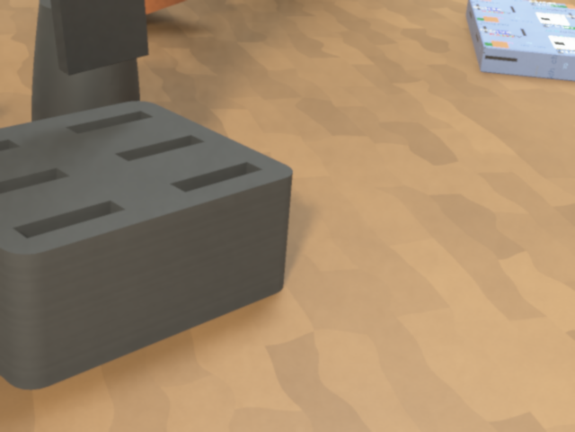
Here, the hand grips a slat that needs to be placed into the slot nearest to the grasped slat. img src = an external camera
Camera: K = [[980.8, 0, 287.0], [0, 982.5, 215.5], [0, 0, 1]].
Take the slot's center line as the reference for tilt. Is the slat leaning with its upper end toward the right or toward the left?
Its upper end is leaning toward the left.
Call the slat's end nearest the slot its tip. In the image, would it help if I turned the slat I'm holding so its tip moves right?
No
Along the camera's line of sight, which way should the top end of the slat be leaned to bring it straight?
Away from the camera
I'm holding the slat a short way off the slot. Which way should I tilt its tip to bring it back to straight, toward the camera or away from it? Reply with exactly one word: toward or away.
toward
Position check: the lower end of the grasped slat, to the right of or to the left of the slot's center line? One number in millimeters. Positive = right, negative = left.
-1.6
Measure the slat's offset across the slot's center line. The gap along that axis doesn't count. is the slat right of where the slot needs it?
no
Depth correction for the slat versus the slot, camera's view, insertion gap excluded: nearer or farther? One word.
nearer
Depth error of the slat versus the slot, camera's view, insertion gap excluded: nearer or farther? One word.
farther
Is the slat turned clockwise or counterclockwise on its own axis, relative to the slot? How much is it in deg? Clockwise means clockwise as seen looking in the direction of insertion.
Clockwise, 5.7 deg
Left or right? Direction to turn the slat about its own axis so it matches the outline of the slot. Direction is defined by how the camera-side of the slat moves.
Right
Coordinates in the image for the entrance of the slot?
(110, 121)
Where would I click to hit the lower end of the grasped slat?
(104, 62)
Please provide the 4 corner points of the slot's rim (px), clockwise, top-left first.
(65, 127), (140, 110), (153, 116), (77, 133)
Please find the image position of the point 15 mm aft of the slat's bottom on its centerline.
(100, 14)
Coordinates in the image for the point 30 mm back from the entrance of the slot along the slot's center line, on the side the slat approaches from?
(110, 26)
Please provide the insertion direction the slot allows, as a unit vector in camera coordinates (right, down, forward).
[-0.07, 0.90, 0.42]
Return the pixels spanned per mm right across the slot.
3.3
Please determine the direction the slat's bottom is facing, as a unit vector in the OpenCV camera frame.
[0.00, 0.86, 0.50]
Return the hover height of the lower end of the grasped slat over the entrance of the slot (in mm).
18.3 mm
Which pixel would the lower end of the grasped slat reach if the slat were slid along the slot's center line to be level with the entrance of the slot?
(105, 119)
